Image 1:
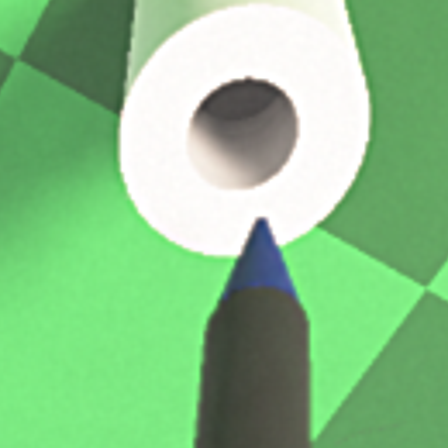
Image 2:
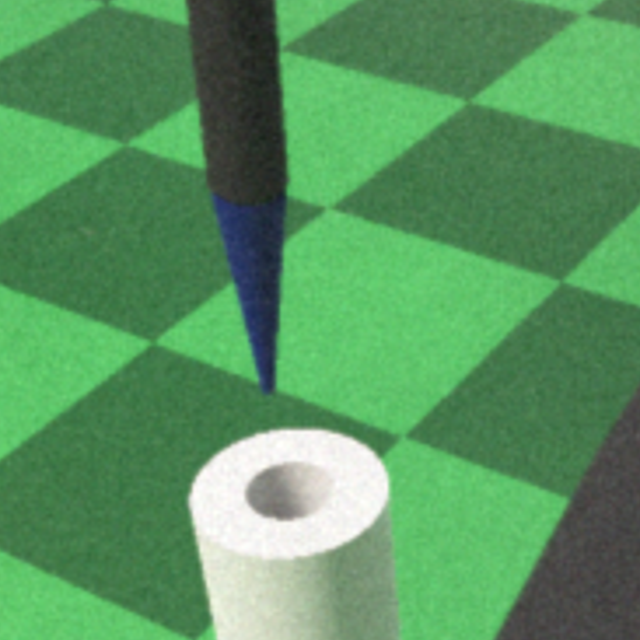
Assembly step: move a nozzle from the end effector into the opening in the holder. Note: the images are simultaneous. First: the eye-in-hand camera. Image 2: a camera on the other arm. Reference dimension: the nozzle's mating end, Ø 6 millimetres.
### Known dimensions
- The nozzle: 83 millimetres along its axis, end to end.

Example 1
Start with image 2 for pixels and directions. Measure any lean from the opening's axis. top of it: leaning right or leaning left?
right
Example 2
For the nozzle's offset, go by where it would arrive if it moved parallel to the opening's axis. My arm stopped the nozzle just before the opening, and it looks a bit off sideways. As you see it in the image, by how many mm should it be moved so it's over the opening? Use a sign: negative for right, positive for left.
-0.6 mm
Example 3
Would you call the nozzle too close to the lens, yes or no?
No
